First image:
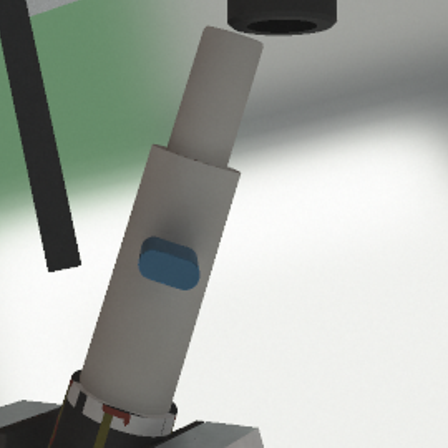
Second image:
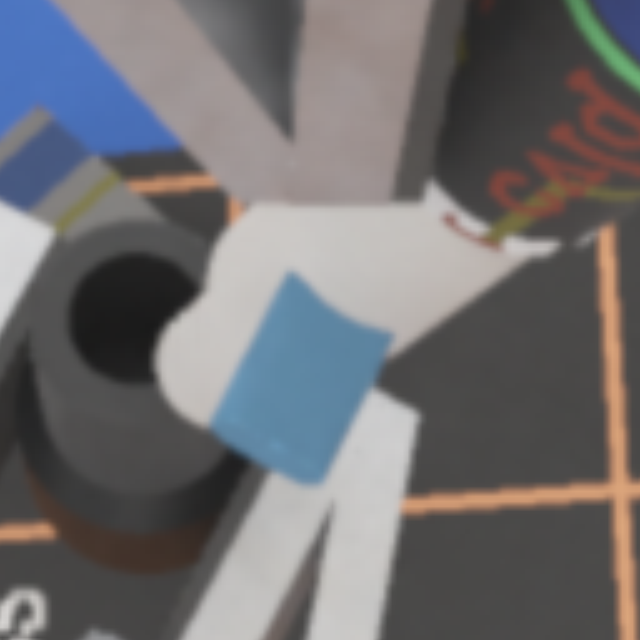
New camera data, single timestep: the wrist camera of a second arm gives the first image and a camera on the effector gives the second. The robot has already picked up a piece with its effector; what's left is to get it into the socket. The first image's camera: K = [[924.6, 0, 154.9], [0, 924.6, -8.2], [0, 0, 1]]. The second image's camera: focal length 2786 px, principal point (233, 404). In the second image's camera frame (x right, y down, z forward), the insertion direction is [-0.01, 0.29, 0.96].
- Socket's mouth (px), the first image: (281, 26)
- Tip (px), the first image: (234, 35)
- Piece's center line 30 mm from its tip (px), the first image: (130, 372)
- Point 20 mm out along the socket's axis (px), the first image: (286, 260)
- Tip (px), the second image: (215, 369)
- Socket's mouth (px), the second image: (136, 318)
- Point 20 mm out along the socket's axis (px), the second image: (123, 148)
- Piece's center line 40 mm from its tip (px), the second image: (624, 26)
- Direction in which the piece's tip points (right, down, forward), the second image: [-0.32, 0.25, 0.91]
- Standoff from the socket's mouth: 1.0 mm
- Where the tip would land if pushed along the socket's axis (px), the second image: (215, 375)
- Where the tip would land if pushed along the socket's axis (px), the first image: (234, 24)
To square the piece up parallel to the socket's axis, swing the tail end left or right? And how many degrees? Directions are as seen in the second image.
Left, 18°
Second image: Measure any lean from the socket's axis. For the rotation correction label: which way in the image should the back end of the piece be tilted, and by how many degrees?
Left, 18°
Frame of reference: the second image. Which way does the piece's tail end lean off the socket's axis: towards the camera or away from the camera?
Towards
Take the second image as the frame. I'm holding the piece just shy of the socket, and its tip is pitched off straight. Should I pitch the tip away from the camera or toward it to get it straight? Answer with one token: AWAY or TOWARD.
TOWARD
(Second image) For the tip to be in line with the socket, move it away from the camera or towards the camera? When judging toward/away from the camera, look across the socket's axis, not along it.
Away
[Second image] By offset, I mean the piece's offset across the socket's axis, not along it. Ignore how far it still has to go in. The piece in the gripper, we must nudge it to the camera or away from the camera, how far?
Away from the camera, 2.8 mm.
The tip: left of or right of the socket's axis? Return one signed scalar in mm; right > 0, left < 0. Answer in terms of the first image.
-4.2
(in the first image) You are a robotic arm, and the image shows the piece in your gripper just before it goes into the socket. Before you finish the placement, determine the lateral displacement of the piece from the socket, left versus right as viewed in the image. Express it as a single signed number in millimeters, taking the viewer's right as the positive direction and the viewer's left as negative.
-4.2 mm
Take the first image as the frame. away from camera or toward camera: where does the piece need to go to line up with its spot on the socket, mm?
away from camera, 1.3 mm
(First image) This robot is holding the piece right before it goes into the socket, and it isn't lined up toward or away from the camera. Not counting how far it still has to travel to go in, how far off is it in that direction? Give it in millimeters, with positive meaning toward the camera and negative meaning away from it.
+1.3 mm
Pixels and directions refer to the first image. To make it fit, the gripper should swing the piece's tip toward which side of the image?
Left
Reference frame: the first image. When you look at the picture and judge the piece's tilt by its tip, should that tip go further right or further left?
The tip should go further left.
